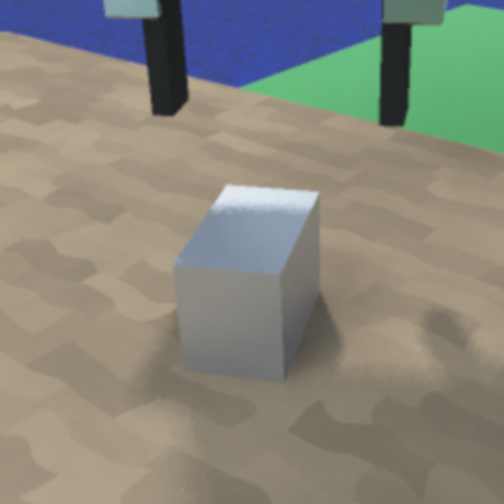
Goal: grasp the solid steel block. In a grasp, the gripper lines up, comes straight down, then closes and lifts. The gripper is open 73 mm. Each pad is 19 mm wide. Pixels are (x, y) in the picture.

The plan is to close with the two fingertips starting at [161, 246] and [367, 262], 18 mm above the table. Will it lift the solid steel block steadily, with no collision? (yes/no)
yes
